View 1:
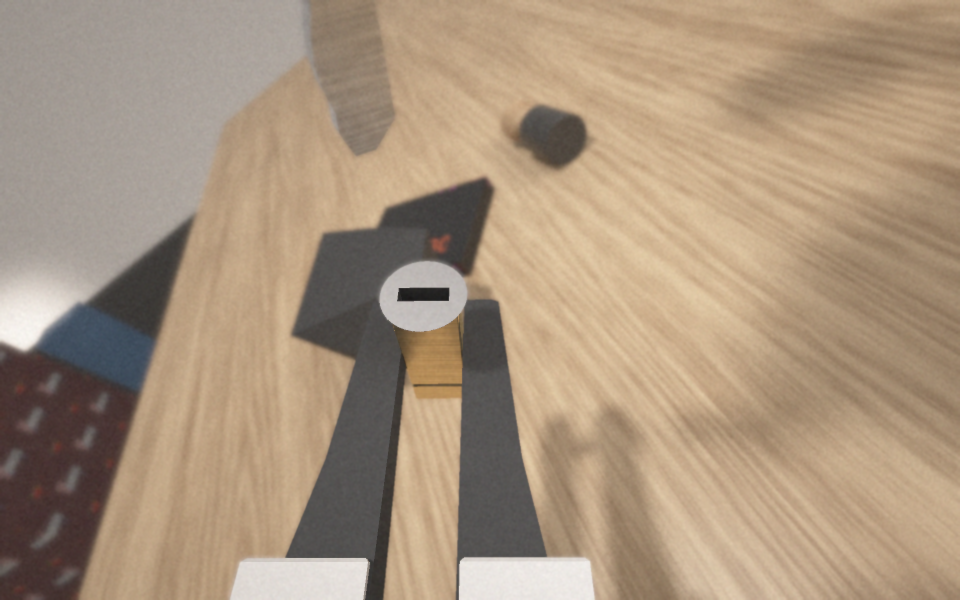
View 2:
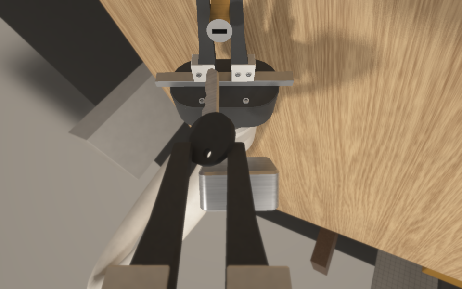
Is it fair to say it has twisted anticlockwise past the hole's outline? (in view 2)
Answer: Yes
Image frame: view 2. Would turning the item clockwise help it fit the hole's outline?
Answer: Yes.
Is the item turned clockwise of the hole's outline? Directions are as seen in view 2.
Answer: No.
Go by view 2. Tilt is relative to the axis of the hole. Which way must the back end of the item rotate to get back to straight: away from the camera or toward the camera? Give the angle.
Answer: Toward the camera, 2°
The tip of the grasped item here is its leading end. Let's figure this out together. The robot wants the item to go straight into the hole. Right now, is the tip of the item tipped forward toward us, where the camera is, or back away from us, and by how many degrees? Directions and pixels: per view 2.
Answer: Forward toward us, 2 degrees.
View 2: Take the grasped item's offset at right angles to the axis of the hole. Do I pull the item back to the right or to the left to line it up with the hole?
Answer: right
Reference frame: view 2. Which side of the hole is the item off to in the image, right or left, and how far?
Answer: Left, 3 mm
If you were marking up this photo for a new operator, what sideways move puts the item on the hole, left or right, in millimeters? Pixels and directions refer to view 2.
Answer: Right, 3 mm
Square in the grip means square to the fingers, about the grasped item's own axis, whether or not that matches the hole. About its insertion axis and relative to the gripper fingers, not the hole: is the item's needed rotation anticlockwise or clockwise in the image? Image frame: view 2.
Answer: clockwise
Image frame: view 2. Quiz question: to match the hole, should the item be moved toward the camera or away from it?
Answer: Toward it
